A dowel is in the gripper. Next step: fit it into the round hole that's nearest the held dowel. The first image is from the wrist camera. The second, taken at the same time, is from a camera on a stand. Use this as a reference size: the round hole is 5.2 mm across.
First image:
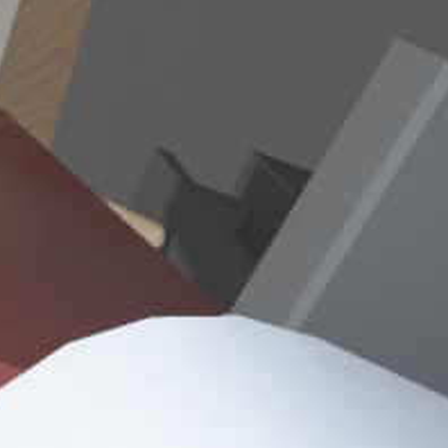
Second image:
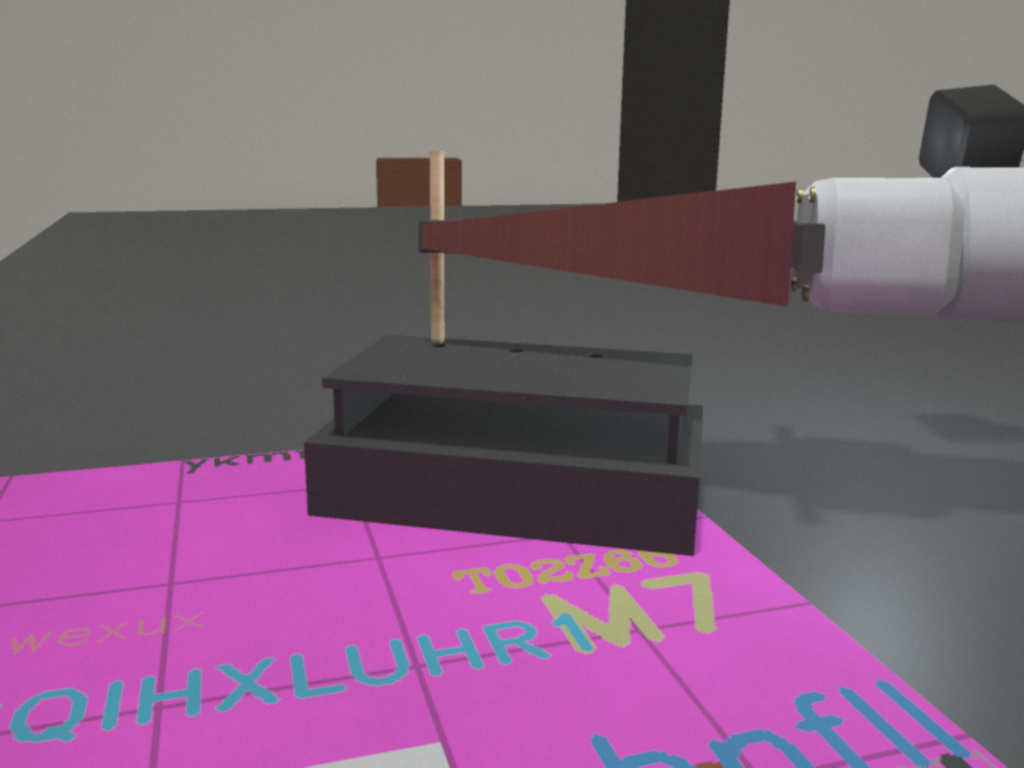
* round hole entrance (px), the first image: [162, 248]
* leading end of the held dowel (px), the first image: [163, 241]
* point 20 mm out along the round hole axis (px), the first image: [54, 210]
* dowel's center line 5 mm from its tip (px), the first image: [137, 229]
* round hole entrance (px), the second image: [438, 345]
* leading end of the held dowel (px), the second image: [437, 344]
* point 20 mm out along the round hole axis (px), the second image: [437, 289]
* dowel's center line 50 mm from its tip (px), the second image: [437, 200]
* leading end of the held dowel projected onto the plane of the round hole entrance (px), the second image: [437, 344]
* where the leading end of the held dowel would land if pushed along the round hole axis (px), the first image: [164, 241]
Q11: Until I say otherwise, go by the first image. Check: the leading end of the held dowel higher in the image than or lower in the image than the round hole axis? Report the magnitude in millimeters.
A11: higher, 1.3 mm
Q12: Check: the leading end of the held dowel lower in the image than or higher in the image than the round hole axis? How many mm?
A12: higher, 1.3 mm
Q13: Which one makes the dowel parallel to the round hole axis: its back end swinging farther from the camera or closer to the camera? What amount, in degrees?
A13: farther, 1°
